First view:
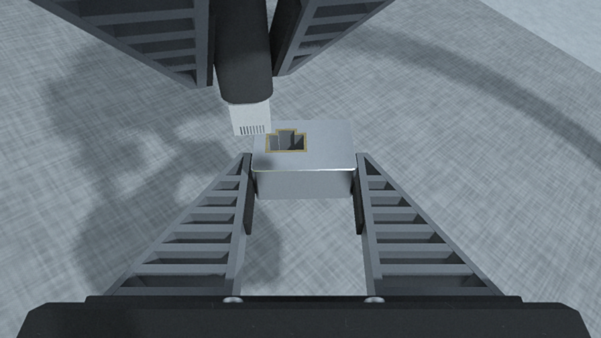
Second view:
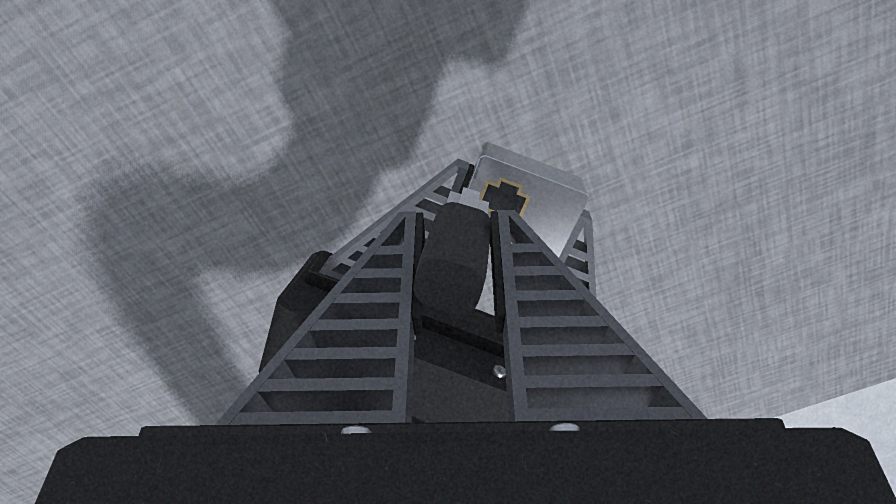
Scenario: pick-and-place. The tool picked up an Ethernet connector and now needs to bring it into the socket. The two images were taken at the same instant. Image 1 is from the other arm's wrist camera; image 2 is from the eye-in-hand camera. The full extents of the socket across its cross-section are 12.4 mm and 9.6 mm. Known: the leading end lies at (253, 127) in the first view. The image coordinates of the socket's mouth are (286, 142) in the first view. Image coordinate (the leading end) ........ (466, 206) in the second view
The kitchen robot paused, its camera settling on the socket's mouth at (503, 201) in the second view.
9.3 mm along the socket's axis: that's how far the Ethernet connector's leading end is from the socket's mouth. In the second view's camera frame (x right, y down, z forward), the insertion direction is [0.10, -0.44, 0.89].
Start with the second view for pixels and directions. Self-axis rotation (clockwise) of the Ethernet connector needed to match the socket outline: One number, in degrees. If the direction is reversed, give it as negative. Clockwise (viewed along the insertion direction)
+4

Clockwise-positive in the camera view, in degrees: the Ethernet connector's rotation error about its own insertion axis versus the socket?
-4°

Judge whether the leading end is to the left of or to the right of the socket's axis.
left

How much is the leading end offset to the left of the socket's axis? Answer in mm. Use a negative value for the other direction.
+10.5
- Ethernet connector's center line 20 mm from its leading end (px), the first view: (245, 75)
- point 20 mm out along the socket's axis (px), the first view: (283, 96)
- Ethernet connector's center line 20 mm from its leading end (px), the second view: (460, 233)
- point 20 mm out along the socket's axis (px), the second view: (501, 226)
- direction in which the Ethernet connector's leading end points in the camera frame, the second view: [0.10, -0.44, 0.89]
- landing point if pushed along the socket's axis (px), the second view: (469, 196)
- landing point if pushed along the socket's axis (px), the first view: (256, 147)

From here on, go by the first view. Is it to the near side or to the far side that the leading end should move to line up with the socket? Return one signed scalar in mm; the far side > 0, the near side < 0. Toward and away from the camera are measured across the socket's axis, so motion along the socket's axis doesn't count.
+1.0

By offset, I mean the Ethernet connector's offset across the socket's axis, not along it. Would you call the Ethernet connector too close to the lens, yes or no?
Yes
